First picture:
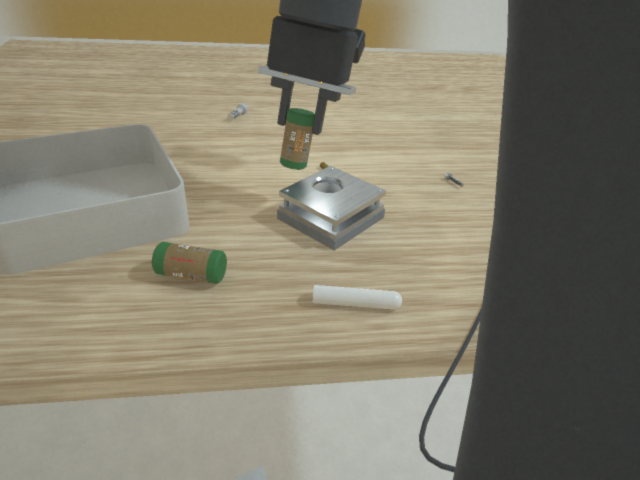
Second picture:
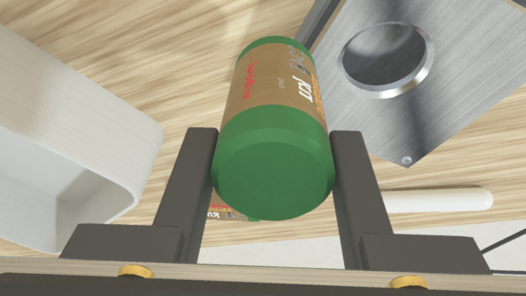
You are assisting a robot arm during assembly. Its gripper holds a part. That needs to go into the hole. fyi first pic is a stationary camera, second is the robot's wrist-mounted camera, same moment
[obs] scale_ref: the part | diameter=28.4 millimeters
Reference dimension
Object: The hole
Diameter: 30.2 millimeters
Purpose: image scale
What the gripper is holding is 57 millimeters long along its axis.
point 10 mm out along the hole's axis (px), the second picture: [386, 81]
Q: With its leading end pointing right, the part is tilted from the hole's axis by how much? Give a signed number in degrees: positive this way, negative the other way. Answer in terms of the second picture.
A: -6
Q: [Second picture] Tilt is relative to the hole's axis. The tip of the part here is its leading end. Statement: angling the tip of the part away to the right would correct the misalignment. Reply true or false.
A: true
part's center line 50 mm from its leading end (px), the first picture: [301, 117]
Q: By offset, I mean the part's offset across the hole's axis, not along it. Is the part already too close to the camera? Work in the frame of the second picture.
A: Yes
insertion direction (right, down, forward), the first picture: [-0.06, 0.81, 0.59]
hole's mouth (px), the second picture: [383, 64]
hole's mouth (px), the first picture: [327, 184]
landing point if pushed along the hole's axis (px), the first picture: [292, 176]
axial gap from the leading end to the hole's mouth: 12.3 mm
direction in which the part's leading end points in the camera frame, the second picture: [0.05, -0.62, 0.79]
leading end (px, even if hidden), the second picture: [275, 73]
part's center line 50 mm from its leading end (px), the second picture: [272, 166]
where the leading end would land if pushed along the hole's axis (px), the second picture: [278, 52]
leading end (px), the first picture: [292, 165]
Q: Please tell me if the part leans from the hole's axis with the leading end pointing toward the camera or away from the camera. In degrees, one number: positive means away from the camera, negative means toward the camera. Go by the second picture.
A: 12
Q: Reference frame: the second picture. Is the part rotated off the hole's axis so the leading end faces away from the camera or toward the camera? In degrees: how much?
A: away, 12°
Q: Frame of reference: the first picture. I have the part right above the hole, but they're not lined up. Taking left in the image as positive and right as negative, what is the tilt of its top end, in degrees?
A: -8°
